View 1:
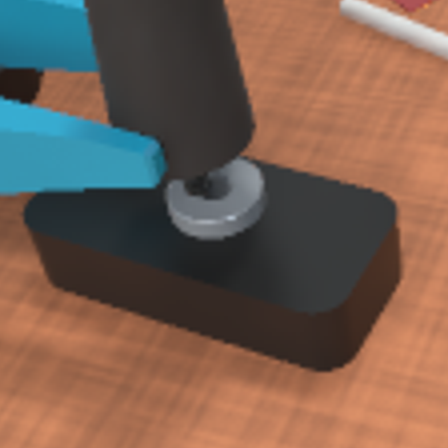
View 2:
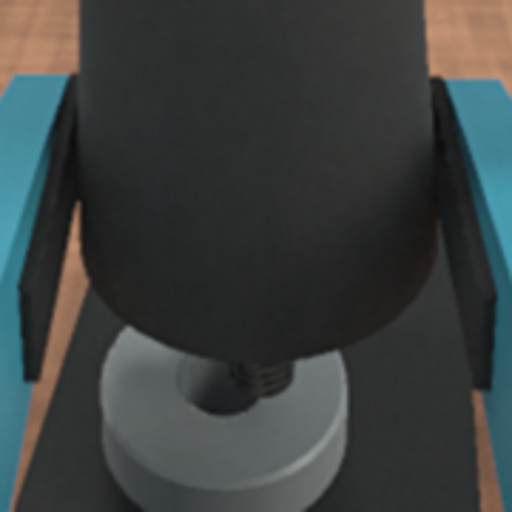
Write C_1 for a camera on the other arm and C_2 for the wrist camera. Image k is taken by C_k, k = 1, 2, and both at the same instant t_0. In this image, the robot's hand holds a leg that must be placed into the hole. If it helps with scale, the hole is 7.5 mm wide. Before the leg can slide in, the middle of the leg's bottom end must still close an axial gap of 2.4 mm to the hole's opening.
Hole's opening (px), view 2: (223, 376)
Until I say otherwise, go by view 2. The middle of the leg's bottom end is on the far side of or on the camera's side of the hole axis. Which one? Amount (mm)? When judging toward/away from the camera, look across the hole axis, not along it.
2.1 mm to the camera's side
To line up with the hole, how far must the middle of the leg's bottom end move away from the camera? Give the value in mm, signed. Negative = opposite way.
+2.1
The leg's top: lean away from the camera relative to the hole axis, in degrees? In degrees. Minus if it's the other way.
0.0
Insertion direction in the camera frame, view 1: [0.10, 0.65, 0.75]
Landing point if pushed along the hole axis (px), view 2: (262, 395)
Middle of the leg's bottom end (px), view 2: (262, 373)
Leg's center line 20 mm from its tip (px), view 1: (181, 118)
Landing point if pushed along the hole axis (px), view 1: (199, 196)
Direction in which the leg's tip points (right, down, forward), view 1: [0.09, 0.67, 0.74]
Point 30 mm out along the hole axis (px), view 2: (221, 88)
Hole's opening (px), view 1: (214, 187)
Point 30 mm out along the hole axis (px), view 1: (188, 82)
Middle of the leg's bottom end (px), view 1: (197, 188)
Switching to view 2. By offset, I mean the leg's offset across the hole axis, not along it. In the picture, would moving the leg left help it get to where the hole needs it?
Yes
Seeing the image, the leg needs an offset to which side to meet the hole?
The left
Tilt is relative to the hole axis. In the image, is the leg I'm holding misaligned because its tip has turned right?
Yes
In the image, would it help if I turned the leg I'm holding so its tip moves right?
No
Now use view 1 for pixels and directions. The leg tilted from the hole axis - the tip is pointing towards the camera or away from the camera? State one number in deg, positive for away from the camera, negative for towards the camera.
-1.4
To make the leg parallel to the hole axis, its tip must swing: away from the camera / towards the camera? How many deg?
1.4 degrees away
